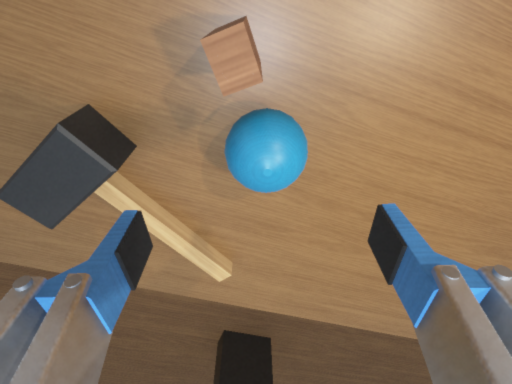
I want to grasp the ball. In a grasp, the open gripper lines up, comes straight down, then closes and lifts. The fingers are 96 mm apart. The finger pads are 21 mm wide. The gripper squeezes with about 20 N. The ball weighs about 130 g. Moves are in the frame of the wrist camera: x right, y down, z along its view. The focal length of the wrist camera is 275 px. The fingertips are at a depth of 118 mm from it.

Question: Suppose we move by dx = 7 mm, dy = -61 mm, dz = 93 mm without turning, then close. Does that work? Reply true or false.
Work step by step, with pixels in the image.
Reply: Open fingertips: (204, 133) and (329, 130)
Their height above the table: 62 mm
Way in: clear.
The fingers overlap it by 7 mm from their tips.
They meet a corner or a slope.
That's too steep for friction to hold.
Answer: false
